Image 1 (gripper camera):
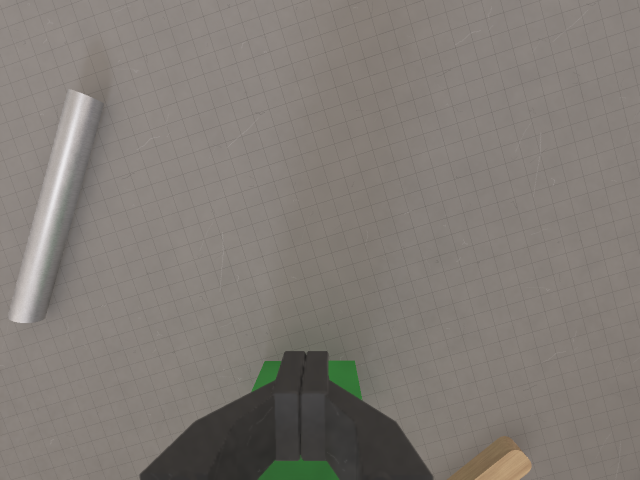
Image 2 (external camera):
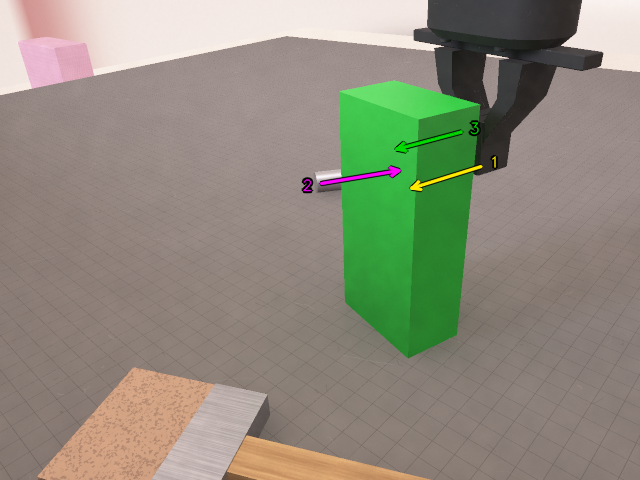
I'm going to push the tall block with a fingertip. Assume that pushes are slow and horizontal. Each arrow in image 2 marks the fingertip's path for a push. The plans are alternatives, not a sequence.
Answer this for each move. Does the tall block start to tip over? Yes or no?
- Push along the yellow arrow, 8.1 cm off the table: Yes
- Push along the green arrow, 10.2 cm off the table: Yes
